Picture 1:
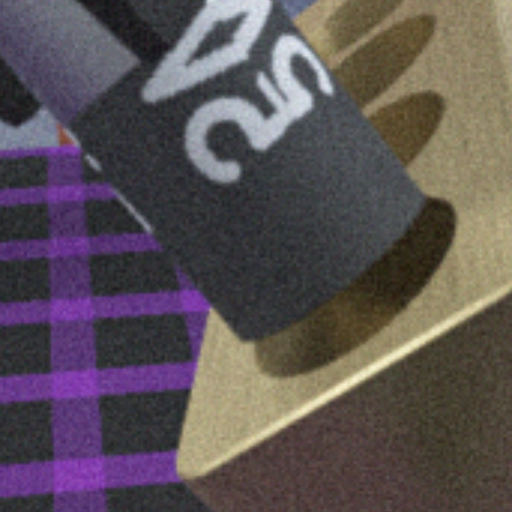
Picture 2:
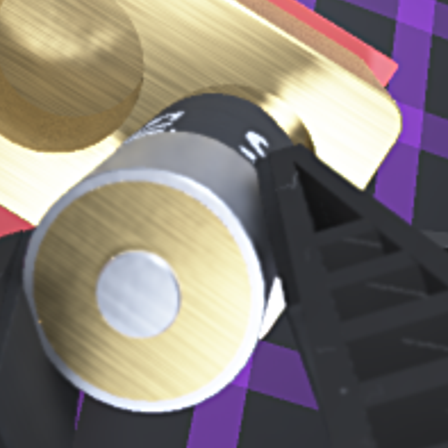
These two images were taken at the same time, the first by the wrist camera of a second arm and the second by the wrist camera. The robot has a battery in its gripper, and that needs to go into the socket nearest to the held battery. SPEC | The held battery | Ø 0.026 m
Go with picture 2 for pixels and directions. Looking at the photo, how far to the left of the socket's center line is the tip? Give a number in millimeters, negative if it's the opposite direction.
2
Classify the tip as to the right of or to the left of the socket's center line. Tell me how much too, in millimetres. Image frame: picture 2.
2 mm left
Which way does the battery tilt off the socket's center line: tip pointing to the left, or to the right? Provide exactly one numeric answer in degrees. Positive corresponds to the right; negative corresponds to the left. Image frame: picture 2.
9
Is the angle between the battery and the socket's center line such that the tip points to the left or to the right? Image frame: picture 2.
right
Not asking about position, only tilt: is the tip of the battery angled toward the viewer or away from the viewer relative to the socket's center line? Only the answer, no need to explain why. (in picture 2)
away
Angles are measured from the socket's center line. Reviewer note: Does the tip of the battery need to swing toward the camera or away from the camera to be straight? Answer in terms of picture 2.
The tip needs to swing 4° toward the camera.
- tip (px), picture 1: (331, 268)
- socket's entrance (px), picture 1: (351, 284)
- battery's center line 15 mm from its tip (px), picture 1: (246, 162)
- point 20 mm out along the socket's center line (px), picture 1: (236, 150)
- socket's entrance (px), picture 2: (229, 172)
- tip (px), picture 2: (215, 177)
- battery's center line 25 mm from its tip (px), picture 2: (185, 224)
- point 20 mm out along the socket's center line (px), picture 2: (232, 218)
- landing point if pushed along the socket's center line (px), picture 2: (215, 173)
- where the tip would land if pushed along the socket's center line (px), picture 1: (343, 282)
